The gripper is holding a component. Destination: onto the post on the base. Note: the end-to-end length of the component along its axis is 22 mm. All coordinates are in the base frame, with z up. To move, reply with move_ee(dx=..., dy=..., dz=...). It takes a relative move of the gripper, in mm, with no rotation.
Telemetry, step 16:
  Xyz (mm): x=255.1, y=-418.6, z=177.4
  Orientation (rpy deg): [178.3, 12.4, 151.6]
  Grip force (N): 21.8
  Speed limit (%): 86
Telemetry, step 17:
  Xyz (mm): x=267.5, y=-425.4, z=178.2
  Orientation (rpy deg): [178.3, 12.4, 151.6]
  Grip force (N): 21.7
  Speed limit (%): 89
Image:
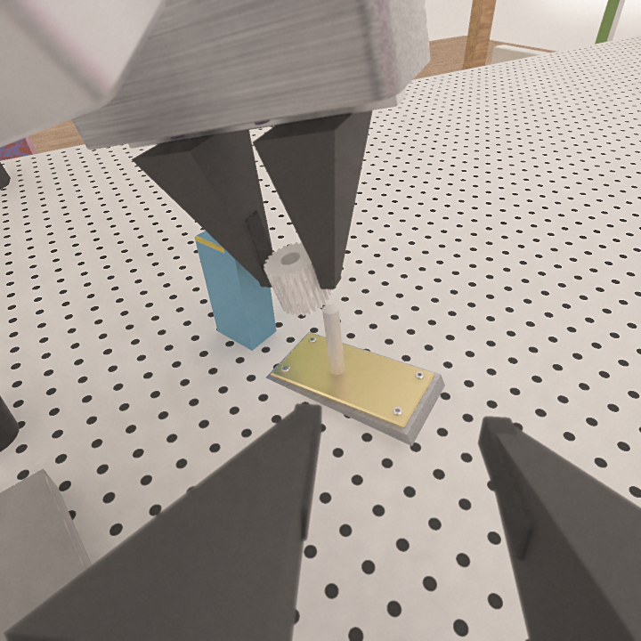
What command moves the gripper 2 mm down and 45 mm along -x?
move_ee(dx=-45.0, dy=0.0, dz=-2.0)
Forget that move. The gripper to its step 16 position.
move_ee(dx=-12.4, dy=6.8, dz=-0.8)
